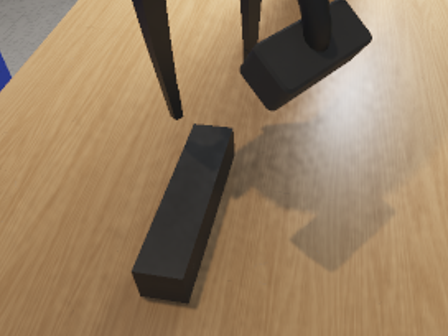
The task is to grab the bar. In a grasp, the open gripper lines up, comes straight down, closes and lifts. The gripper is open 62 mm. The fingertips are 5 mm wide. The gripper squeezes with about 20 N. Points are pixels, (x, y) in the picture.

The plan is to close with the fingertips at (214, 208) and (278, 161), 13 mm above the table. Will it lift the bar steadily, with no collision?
No.
